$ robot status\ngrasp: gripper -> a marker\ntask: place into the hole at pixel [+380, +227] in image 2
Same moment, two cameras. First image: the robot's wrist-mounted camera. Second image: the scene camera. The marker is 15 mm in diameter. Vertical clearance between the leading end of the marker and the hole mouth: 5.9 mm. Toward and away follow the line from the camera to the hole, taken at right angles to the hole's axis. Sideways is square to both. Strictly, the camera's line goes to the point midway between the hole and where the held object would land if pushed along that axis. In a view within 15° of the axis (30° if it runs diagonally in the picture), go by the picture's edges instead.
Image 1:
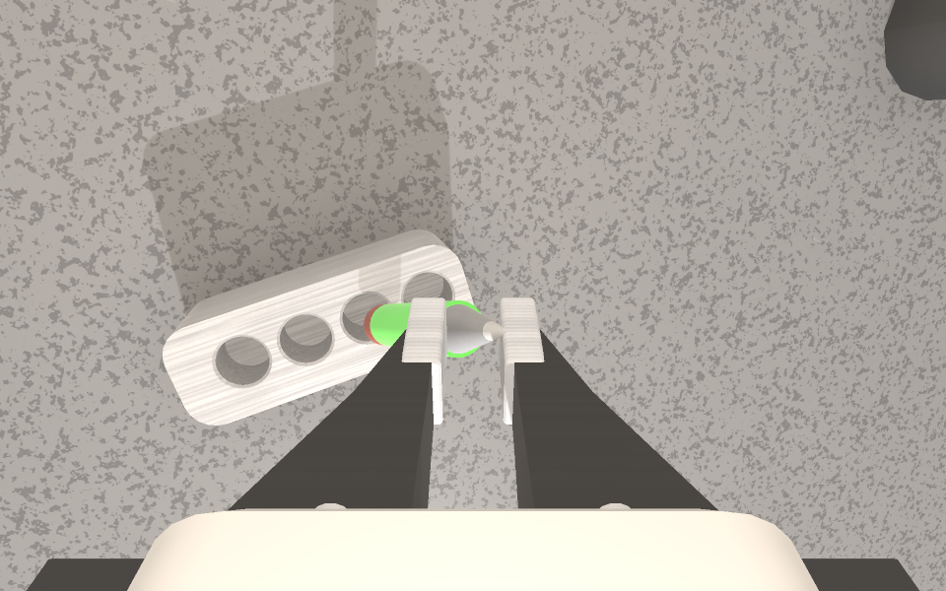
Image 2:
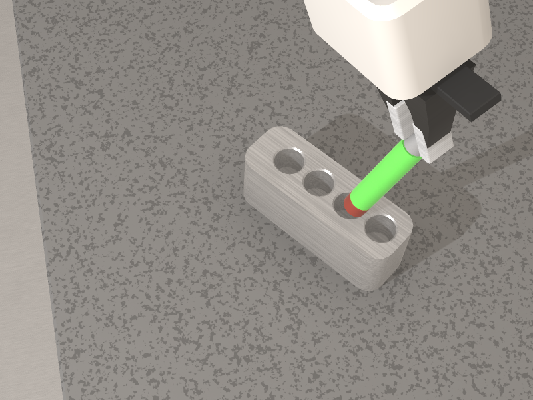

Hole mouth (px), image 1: (428, 297)
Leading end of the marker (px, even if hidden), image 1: (383, 324)
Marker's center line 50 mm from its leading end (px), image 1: (429, 327)
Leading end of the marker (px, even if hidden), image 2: (354, 206)
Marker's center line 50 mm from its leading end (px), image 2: (394, 166)
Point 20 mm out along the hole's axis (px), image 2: (386, 210)
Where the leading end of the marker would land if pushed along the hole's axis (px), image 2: (353, 211)
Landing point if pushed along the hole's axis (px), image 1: (382, 320)

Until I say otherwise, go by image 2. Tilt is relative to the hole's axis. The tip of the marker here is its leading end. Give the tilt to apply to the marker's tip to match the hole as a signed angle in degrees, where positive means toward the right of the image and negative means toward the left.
+19°

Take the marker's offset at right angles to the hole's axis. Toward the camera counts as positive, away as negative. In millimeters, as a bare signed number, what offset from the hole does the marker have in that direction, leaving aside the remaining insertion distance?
-6

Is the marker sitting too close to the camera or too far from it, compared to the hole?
Too far

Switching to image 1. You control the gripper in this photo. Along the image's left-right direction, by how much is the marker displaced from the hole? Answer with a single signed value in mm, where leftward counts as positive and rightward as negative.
+19 mm
